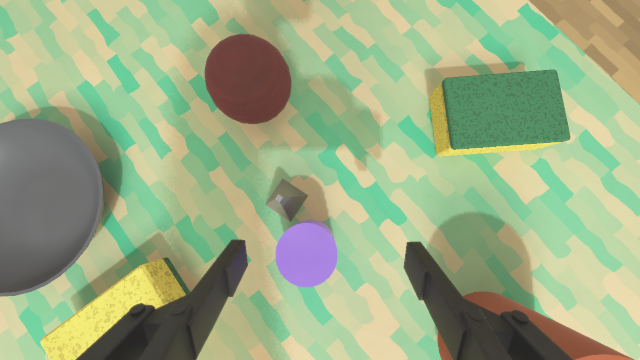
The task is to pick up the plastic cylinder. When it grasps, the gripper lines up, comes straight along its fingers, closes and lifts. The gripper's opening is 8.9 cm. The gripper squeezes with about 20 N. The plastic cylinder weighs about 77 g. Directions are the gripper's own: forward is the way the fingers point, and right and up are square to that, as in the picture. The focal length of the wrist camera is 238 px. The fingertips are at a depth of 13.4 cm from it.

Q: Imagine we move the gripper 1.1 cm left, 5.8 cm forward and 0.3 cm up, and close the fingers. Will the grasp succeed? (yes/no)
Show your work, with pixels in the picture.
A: Open fingertips: (255, 205) and (368, 206)
Their height above the table: 4.1 cm
Way in: clear.
The fingers overlap it by 1.9 cm from their tips.
They only catch its edge, so the first finger pushes it aside.
Answer: no

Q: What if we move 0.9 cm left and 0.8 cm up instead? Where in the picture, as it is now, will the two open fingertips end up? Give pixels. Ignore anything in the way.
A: (228, 240) and (389, 241)

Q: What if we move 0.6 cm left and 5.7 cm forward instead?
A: (262, 209) and (374, 210)
